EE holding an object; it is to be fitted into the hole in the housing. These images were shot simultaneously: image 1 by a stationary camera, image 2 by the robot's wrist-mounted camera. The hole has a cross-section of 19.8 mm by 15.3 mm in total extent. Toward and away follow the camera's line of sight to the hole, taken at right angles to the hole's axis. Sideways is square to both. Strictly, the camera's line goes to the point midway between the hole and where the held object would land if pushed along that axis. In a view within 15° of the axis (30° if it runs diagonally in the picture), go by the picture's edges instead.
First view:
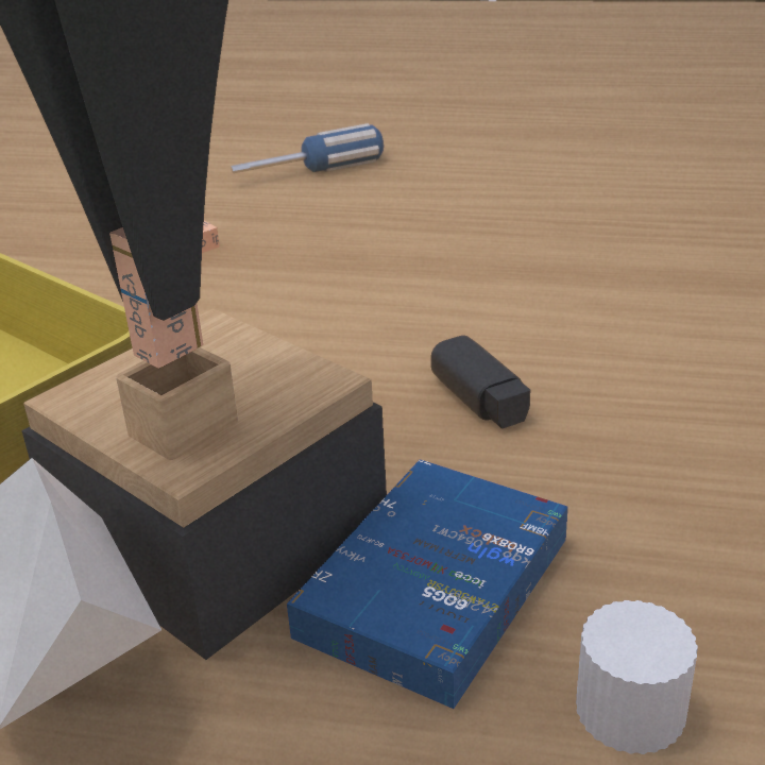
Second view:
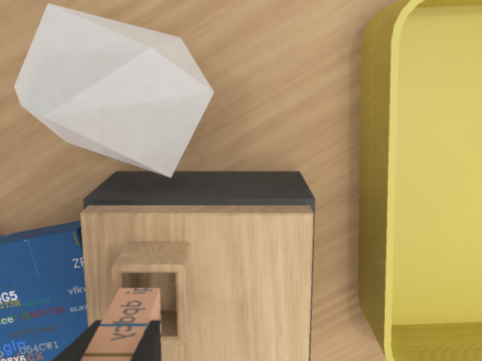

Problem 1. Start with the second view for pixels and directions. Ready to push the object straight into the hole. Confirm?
Yes. It's lined up and straight, so guide it straight in.
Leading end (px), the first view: (168, 350)
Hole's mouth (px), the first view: (173, 368)
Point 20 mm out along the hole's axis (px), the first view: (161, 304)
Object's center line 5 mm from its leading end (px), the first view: (166, 334)
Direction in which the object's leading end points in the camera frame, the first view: [0.04, 0.84, 0.53]
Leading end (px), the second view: (140, 314)
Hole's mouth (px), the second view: (149, 306)
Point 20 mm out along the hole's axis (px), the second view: (134, 344)
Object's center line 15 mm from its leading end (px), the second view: (129, 344)
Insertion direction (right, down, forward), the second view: [0.00, -0.21, 0.98]
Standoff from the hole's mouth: 6.6 mm
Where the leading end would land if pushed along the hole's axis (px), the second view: (145, 302)
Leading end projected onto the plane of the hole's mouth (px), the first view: (172, 371)
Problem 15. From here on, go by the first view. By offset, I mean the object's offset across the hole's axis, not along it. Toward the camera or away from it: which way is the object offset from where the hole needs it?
Toward
